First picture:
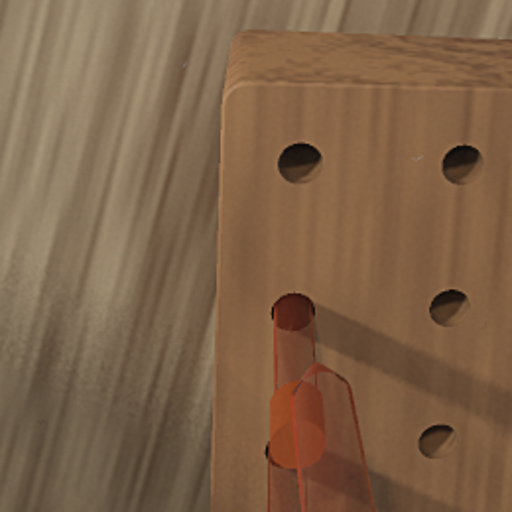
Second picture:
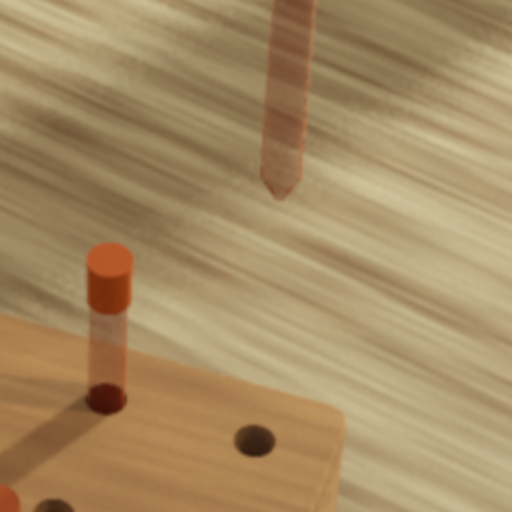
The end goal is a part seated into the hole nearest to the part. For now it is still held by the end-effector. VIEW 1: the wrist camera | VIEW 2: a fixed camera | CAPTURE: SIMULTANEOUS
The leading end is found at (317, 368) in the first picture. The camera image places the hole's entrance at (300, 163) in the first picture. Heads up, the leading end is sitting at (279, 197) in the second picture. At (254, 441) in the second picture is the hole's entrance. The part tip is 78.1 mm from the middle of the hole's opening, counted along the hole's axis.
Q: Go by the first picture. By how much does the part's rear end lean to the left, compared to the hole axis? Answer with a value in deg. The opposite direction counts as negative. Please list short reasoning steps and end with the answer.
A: Leading end at (317, 368)
20 mm back along its center line: (330, 459)
If it were straight, that would be at (323, 460)
The difference has a component of 7.5 px to the right
At about 8.47 px/mm, that's 7.5 / 8.47 = 0.9 mm
Its rear end leans asin(0.9 / 20) = 3° that way, so its leading end points to the left
=> -3
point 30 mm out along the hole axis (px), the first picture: (304, 225)
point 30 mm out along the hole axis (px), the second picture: (262, 352)
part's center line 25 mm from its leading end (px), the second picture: (285, 112)
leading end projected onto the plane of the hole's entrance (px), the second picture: (257, 443)
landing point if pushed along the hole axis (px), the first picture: (302, 160)
